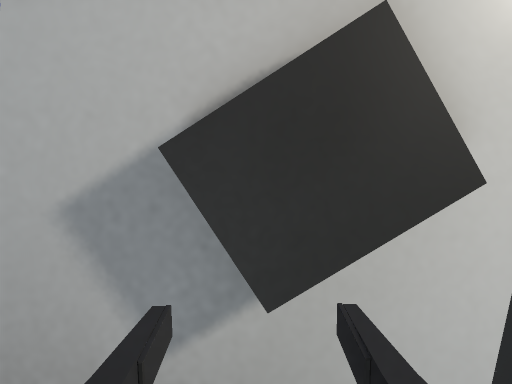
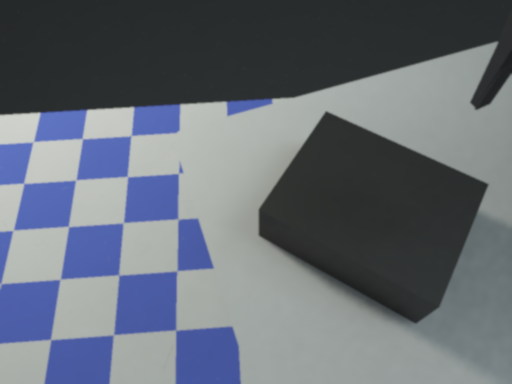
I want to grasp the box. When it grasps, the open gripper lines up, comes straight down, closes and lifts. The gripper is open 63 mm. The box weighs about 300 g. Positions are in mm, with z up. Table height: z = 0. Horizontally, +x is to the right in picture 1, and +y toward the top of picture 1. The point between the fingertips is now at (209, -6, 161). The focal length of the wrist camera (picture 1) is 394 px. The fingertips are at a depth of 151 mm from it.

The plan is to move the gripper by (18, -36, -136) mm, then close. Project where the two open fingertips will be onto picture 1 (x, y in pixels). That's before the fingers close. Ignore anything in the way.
(236, 280) and (321, 279)

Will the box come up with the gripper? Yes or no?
No

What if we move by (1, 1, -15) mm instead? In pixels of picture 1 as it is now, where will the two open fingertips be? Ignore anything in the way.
(181, 301) and (331, 299)

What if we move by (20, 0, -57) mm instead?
(231, 270) and (351, 268)

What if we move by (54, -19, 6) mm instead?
(315, 373) and (483, 372)

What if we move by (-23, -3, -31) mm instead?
(136, 295) and (273, 294)

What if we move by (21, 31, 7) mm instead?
(224, 246) and (402, 244)

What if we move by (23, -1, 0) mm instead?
(231, 322) and (395, 320)

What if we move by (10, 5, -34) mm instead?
(208, 276) and (343, 274)

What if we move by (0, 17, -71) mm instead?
(197, 231) and (311, 230)
